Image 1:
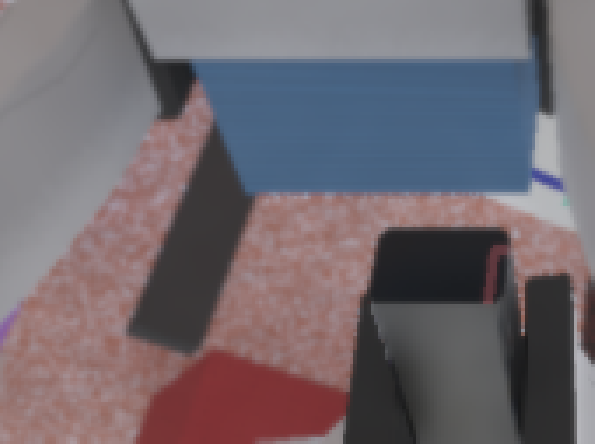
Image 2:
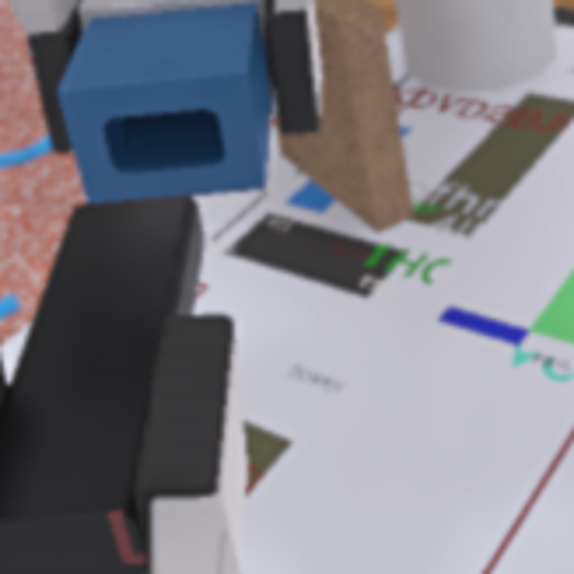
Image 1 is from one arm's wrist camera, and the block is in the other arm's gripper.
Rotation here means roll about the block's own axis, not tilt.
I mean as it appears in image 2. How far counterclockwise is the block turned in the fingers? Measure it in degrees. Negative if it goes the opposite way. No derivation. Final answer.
5

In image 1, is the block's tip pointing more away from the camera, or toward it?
Toward
